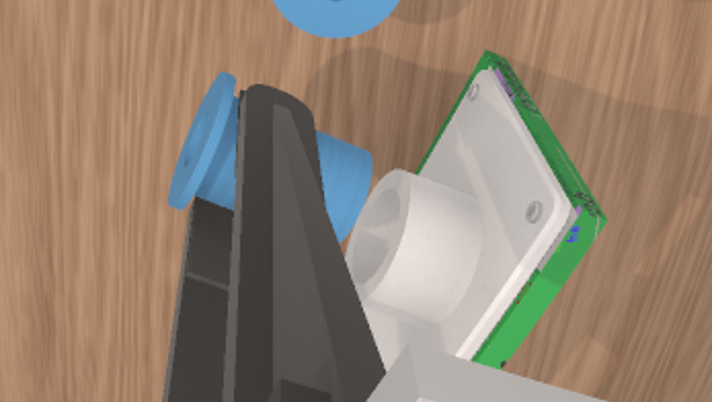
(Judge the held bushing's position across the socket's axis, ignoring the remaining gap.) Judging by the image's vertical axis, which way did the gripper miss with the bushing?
Up
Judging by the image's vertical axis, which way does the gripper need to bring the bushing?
Down
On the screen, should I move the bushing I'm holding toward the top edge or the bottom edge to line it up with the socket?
bottom
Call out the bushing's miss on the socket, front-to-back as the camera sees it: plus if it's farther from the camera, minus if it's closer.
-3 mm
